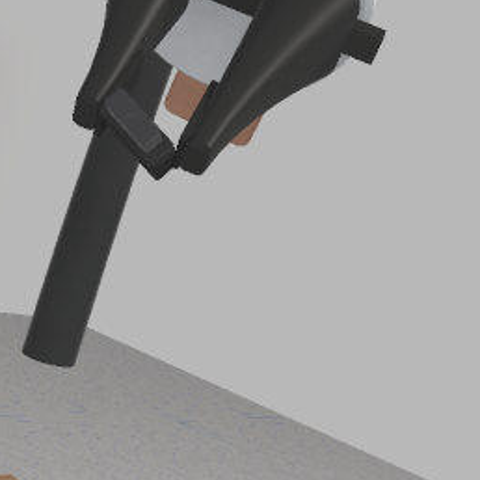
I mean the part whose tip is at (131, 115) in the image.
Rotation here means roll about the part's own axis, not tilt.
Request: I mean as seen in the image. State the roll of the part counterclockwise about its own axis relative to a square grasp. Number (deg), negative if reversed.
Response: -24

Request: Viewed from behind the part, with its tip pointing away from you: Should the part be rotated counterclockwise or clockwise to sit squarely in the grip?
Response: Clockwise

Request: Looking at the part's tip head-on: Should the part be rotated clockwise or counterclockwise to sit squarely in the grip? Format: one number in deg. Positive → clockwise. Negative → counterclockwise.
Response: -24

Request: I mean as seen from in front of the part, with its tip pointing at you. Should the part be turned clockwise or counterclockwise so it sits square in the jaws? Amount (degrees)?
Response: 24 degrees counterclockwise
